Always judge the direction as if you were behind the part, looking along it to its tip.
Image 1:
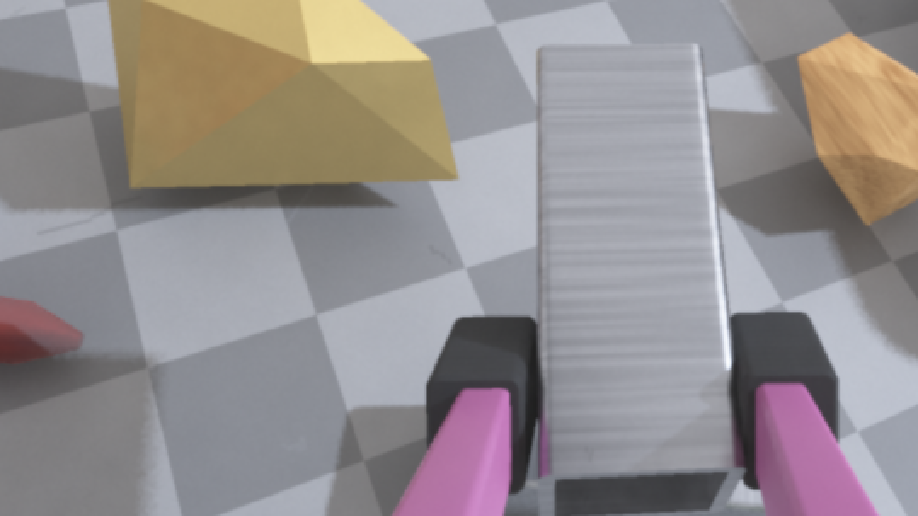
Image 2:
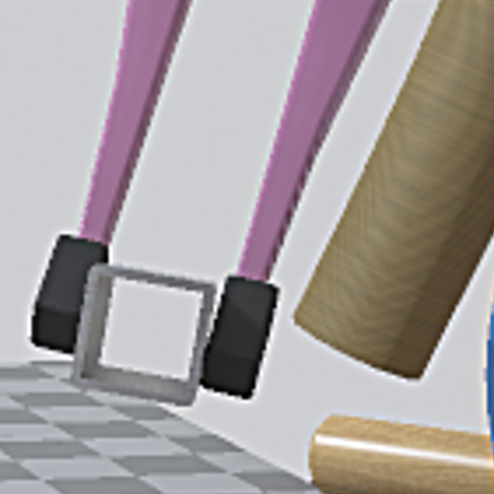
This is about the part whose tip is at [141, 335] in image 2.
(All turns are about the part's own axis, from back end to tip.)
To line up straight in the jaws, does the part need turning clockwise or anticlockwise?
anticlockwise
